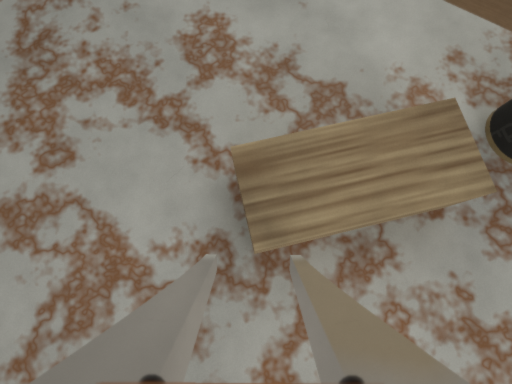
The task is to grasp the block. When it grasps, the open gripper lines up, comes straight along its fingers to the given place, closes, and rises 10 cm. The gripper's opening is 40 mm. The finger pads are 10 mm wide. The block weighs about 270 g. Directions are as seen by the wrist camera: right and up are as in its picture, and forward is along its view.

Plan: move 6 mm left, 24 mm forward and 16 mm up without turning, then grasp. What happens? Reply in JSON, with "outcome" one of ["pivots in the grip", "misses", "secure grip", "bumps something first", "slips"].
{"outcome": "bumps something first"}
